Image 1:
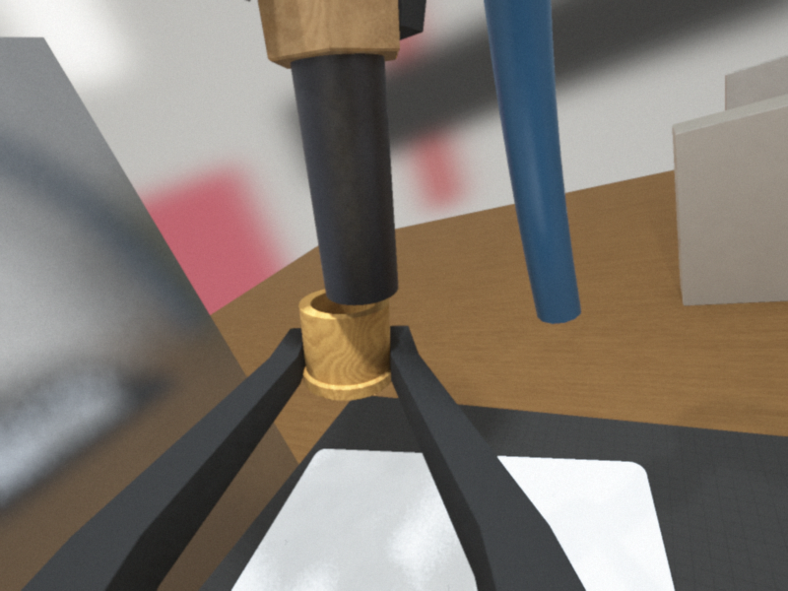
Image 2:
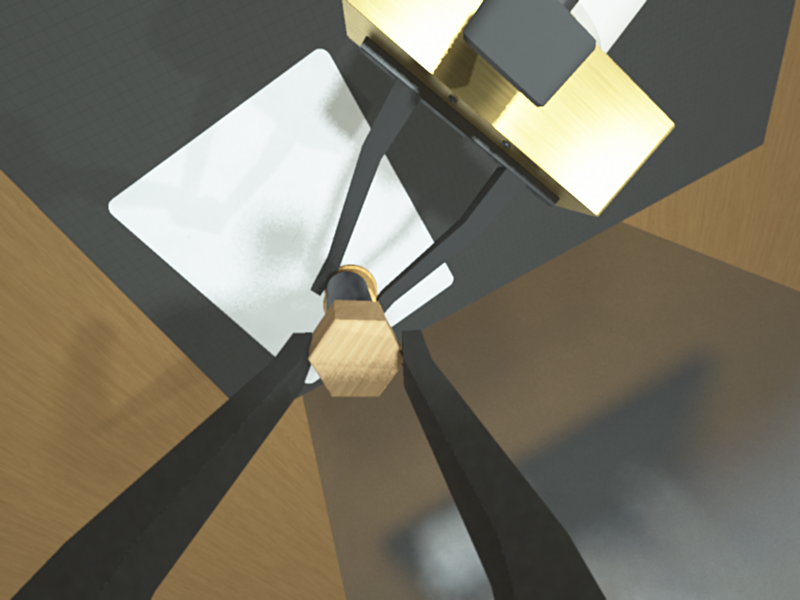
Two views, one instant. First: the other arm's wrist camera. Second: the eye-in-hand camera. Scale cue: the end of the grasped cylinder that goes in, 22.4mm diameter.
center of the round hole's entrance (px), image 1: (344, 300)
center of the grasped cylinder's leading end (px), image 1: (362, 288)
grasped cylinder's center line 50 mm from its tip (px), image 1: (342, 107)
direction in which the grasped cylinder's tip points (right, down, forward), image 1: [0.07, 0.89, 0.45]
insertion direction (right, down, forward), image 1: [0.02, 0.93, 0.37]
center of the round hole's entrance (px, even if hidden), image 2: (349, 305)
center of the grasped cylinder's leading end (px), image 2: (347, 291)
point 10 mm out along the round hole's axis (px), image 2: (349, 312)
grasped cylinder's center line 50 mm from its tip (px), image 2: (352, 325)
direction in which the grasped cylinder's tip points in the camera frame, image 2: [-0.15, -0.33, 0.93]
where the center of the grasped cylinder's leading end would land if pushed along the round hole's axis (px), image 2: (348, 287)
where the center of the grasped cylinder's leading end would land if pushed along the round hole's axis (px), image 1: (363, 310)
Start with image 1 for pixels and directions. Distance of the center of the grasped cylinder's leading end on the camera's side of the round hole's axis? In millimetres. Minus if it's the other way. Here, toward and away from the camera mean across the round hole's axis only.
9.3
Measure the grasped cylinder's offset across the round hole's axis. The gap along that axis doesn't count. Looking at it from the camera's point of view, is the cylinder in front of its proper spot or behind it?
front
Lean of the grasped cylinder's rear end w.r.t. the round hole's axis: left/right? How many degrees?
left, 3.2 degrees
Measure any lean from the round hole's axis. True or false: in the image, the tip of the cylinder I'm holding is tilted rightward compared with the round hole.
True
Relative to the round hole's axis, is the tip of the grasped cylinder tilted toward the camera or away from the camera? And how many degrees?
away, 4.7 degrees
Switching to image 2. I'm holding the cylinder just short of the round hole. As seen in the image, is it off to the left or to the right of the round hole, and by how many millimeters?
To the left, 2.1 mm
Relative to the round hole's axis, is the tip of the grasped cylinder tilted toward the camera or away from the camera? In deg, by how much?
away, 3.2 degrees
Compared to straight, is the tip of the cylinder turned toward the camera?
No
